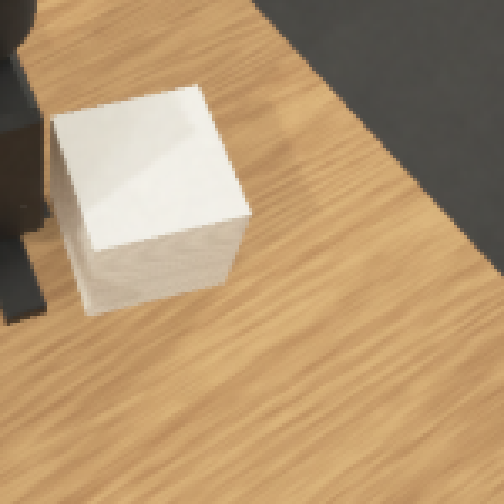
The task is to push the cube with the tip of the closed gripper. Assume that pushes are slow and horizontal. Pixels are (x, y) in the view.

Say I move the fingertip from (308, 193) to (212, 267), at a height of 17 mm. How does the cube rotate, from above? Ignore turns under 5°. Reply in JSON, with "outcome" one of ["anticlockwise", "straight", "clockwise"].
{"outcome": "clockwise"}
